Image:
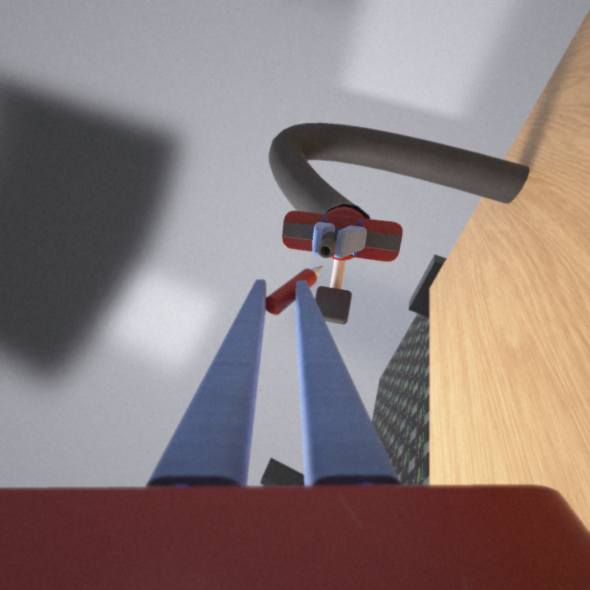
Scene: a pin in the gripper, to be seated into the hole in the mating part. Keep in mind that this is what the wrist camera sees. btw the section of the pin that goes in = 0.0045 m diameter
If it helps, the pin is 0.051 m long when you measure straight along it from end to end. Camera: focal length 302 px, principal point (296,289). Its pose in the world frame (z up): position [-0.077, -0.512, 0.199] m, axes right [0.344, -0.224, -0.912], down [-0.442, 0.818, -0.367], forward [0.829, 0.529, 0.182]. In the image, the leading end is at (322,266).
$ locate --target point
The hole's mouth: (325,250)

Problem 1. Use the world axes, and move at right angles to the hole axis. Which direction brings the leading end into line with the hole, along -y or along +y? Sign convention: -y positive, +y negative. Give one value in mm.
4.9
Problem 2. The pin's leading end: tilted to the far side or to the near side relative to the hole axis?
near side
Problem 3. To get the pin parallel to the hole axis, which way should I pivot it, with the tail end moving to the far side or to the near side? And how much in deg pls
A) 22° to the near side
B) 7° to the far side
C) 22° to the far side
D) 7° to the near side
D
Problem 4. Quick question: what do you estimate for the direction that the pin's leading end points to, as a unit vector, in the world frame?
[0.98, -0.09, -0.20]
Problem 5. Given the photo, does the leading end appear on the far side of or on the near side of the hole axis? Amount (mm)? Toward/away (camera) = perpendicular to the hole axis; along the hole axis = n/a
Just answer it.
4.8 mm to the far side
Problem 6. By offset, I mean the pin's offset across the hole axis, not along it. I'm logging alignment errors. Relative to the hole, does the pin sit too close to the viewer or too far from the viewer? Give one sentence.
It sits too far from the viewer.
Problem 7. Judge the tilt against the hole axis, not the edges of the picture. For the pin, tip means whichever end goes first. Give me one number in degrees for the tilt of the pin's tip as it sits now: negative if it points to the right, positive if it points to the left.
-18°
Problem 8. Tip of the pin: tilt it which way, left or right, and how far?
18° to the left
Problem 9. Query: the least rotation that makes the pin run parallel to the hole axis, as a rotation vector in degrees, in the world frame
[-1, -18, 5]
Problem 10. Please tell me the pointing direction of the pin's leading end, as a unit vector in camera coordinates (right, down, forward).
[0.54, -0.43, 0.72]
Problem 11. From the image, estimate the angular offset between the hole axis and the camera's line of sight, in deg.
24
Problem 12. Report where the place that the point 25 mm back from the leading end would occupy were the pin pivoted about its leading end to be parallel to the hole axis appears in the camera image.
(314,286)
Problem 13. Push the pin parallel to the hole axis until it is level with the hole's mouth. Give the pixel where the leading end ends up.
(325,258)
